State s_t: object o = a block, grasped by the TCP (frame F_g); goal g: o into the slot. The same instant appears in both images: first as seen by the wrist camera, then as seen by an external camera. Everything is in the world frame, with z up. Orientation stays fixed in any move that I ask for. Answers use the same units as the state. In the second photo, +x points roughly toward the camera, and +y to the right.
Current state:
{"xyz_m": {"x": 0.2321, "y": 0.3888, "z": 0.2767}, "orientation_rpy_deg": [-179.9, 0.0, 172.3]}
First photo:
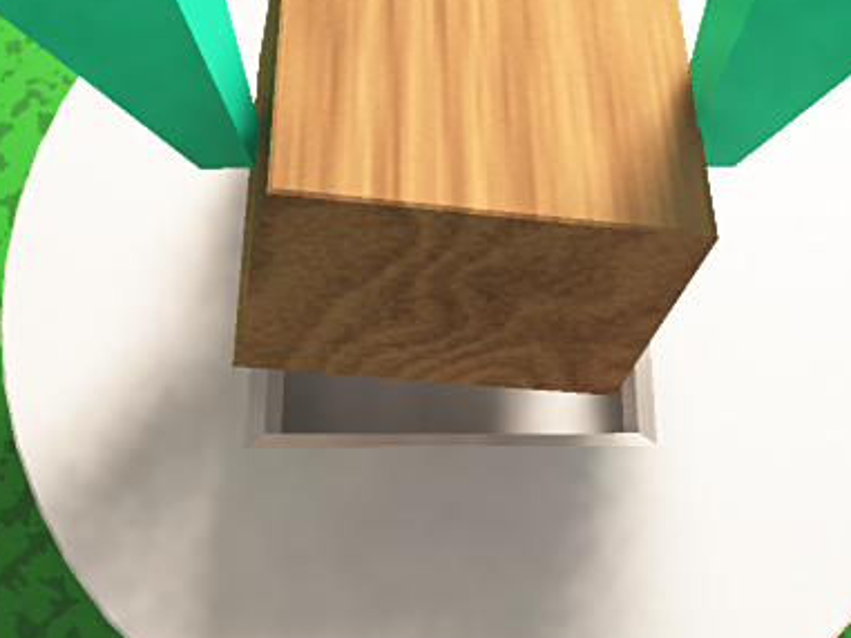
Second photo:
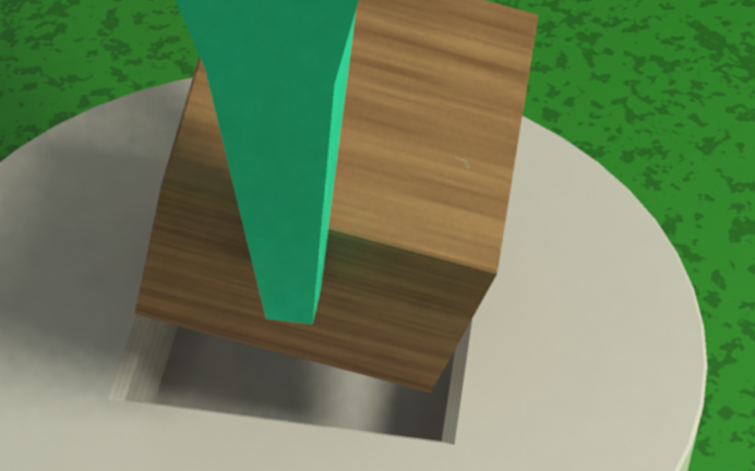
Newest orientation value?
[-179.9, 0.0, 172.3]

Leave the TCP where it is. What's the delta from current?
{"x": 0.0000, "y": 0.0000, "z": 0.0000}
